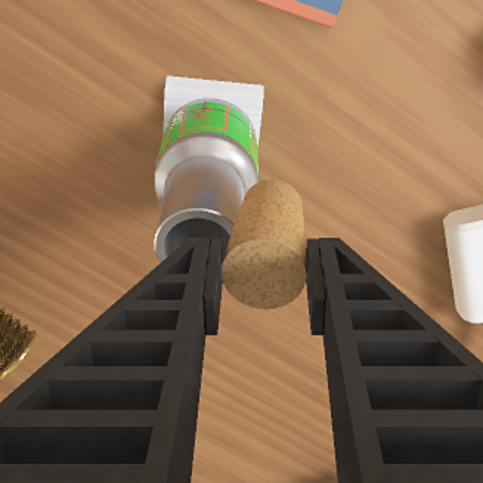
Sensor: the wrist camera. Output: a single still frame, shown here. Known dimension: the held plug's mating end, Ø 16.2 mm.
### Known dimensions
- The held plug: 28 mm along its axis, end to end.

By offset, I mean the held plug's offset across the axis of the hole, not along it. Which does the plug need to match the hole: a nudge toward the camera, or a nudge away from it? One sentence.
It needs a nudge away from the camera.
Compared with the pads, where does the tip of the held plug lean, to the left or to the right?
right
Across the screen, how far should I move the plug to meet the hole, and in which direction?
17.6 mm to the left
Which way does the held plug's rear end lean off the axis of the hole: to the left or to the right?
left
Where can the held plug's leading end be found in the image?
(272, 206)
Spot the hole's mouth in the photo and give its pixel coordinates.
(198, 247)
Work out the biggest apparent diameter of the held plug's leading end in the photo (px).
59 px
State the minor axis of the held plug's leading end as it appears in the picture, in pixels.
51 px
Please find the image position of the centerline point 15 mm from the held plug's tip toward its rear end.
(268, 239)
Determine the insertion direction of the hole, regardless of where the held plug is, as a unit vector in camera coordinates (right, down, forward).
[-0.02, -0.51, 0.86]
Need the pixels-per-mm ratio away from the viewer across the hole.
3.4
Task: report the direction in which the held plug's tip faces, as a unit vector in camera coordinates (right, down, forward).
[0.07, -0.51, 0.86]
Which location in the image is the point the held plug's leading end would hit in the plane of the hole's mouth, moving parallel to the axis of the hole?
(272, 202)
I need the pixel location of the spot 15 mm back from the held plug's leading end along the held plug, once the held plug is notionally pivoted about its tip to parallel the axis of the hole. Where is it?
(274, 239)
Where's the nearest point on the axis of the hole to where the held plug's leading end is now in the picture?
(198, 251)
